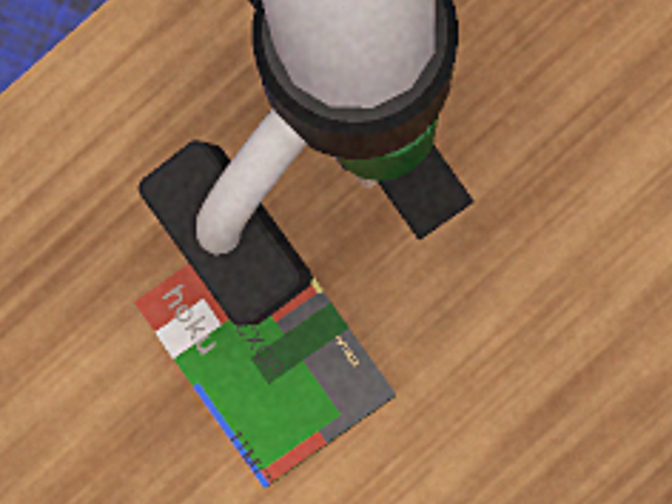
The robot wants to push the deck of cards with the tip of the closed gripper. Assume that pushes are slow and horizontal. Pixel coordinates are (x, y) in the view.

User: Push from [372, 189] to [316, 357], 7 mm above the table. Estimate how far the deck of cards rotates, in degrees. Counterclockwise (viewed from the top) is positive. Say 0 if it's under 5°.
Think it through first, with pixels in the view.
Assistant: In the view, it goes mostly down.
The center of mass is at [266, 349].
The push's line passes right of the center of mass.
Pushing down, right of the center of mass, turns it clockwise.
Answer: -16
